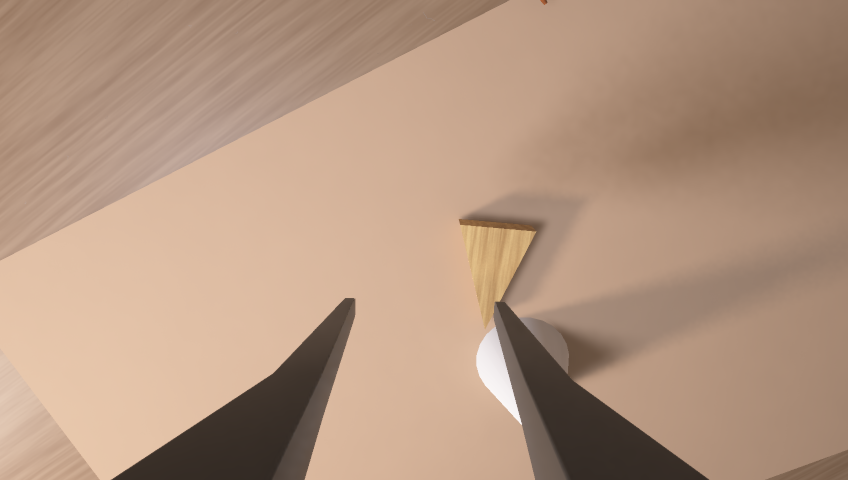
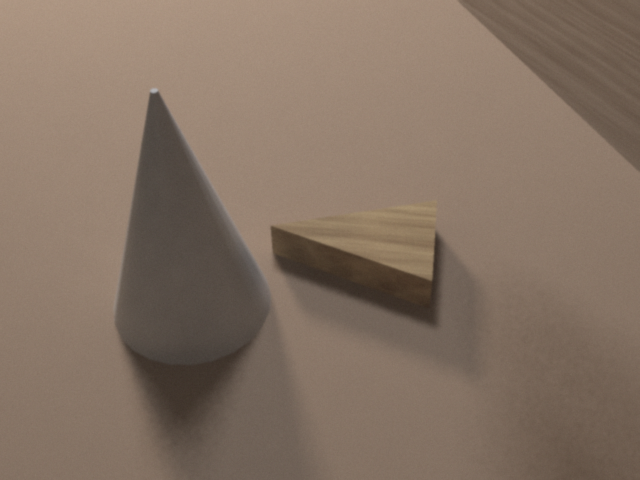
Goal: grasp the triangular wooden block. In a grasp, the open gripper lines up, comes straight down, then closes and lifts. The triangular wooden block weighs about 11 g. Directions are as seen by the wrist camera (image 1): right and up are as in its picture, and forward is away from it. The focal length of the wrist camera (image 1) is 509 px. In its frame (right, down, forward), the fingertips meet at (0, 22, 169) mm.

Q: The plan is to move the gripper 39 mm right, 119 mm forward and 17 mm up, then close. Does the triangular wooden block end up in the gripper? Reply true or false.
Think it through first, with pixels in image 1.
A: Open fingertips: (452, 249) and (534, 251)
Their height above the table: 4 mm
Way in: clear.
The fingers overlap it by 11 mm from their tips.
Width at the pads: 32 mm
Once gripped, the pads press on it about 20° from head-on.
Weight: about 11 g
Center of mass: (492, 259), 4 mm horizontally from the middle of where it's gripped
The pads can hold that.
Answer: true

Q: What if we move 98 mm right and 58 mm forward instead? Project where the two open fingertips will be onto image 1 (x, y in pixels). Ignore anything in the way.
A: (592, 289) and (696, 291)

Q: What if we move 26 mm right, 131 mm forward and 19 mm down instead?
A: (429, 310) and (507, 312)

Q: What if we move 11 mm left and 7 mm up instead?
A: (322, 284) and (461, 287)

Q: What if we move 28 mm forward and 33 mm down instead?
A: (365, 382) and (484, 385)

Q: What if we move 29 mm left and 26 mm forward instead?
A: (288, 297) and (408, 300)

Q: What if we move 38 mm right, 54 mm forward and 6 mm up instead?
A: (458, 276) and (563, 278)

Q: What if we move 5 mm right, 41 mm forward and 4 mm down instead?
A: (381, 301) and (492, 304)

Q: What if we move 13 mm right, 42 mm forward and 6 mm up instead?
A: (401, 278) and (512, 280)
